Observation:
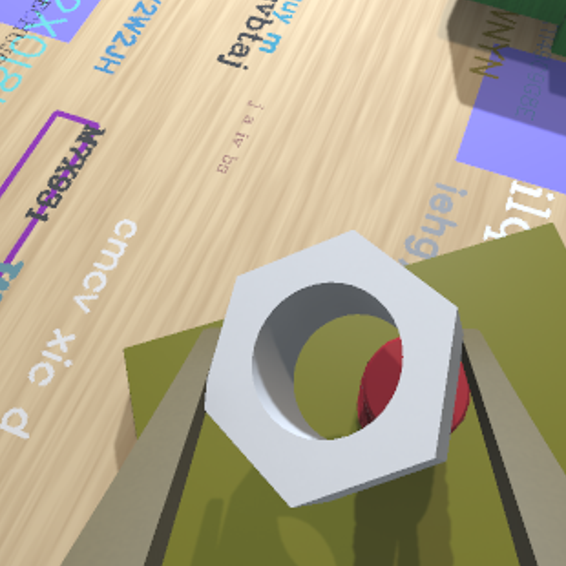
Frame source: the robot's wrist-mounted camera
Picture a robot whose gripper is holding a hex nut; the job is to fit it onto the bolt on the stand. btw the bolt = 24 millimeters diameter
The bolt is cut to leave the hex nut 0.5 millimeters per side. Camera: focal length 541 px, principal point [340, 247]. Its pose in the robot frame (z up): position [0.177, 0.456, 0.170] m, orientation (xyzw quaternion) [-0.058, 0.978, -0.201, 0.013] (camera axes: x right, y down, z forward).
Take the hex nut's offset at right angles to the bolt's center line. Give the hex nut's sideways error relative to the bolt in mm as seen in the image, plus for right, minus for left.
-13.6 mm
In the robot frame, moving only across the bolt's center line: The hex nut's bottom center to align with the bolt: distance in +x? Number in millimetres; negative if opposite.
-13.5
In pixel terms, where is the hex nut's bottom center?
[354, 377]
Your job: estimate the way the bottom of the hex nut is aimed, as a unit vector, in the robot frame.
[-0.25, -0.04, -0.97]
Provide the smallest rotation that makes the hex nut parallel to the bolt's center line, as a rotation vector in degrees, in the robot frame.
[2, -15, 0]
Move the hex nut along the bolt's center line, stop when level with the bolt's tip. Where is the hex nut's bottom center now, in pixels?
[353, 387]
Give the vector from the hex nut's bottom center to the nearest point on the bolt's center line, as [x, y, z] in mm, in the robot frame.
[-13.5, -1.8, 0.0]
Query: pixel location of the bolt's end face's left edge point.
[366, 387]
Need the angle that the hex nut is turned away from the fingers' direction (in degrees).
52°
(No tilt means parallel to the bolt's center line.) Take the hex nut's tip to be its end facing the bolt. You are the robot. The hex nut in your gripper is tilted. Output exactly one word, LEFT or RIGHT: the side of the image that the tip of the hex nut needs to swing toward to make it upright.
LEFT
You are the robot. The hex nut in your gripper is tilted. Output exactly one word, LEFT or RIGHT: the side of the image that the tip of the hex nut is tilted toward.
RIGHT
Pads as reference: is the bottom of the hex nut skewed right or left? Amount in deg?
Right, 15°
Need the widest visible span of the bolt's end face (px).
105 px
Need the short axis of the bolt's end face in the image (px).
99 px
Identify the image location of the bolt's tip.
[416, 387]
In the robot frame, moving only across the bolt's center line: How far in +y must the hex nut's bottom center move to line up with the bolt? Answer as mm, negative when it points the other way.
-1.8
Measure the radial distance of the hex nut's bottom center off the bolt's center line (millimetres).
13.6 mm
